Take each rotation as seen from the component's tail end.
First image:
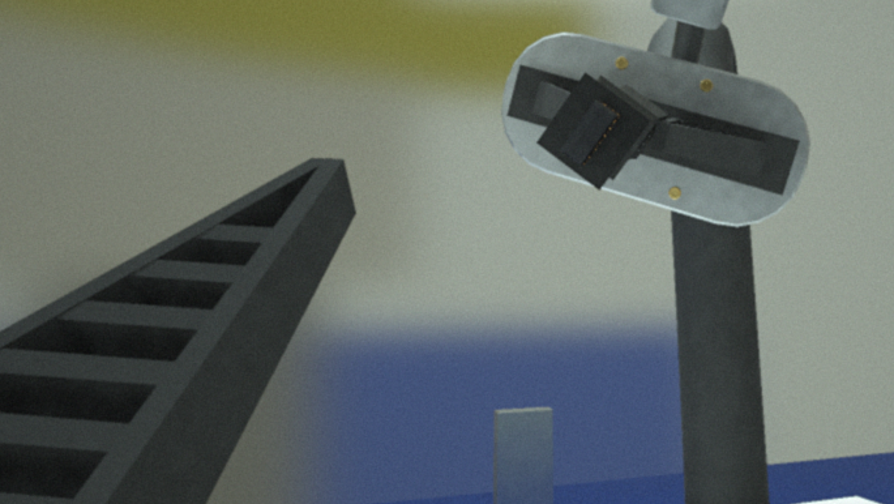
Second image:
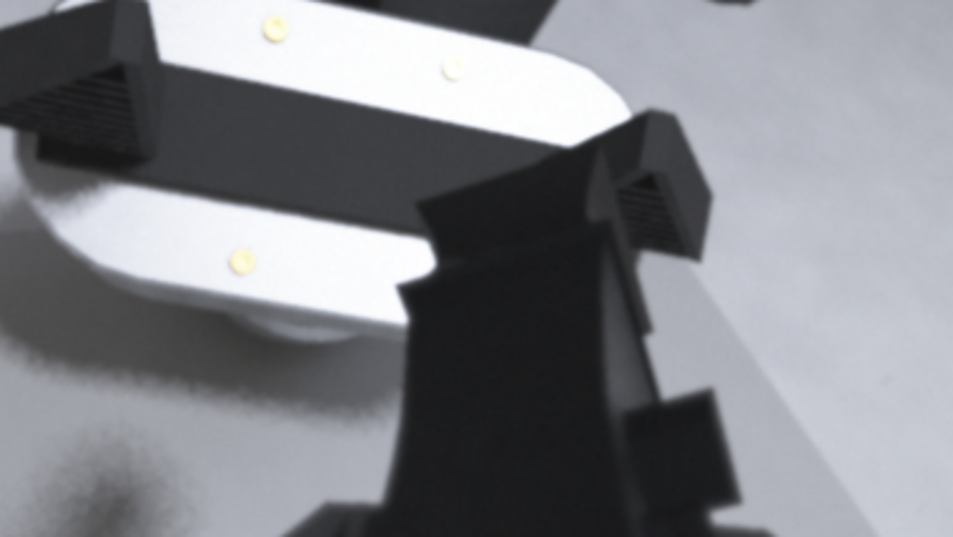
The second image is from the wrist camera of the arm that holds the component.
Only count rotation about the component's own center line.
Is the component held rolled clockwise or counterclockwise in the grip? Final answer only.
counterclockwise
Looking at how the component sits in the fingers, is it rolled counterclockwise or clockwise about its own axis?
counterclockwise
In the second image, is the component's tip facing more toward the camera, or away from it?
away
